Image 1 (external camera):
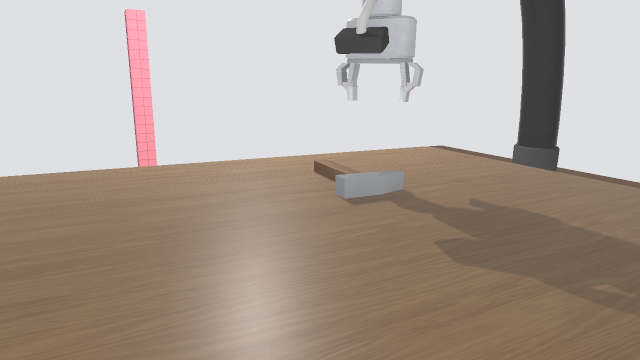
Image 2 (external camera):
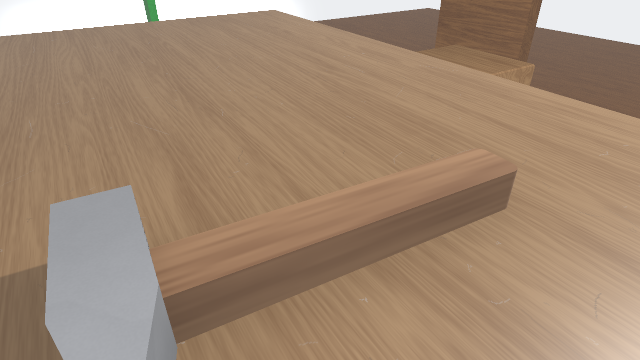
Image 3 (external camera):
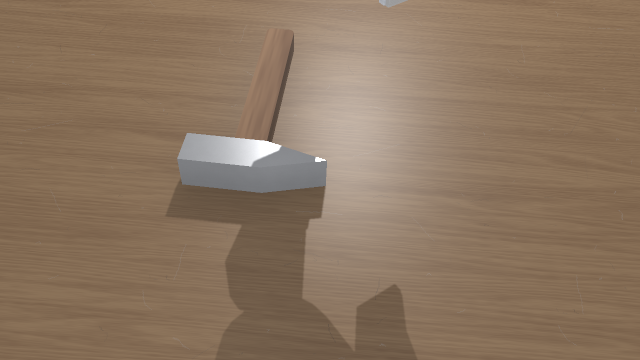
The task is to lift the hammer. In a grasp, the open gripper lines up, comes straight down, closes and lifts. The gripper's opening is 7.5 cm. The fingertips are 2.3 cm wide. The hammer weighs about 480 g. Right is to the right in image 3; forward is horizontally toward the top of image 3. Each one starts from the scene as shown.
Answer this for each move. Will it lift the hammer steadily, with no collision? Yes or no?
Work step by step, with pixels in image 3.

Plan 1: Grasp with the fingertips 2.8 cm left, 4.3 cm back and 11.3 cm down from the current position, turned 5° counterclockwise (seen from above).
Open fingertips: (283, 109) and (346, 162)
Their height above the table: 0.8 cm
Way in: a finger hits the hammer at (266, 102).
Answer: No

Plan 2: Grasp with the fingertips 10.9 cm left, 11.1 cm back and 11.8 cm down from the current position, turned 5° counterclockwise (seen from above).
Open fingertips: (167, 173) and (227, 238)
Their height above the table: 0.3 cm
Way in: clear.
The fingers overlap it by 2.3 cm from their tips.
They only catch its edge, so the first finger pushes it aside.
Answer: No

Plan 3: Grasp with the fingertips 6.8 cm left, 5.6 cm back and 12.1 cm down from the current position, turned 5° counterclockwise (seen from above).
Open fingertips: (231, 127) and (290, 182)
Their height above the table: -0.1 cm
Way in: a finger hits the hammer at (299, 151).
Answer: No
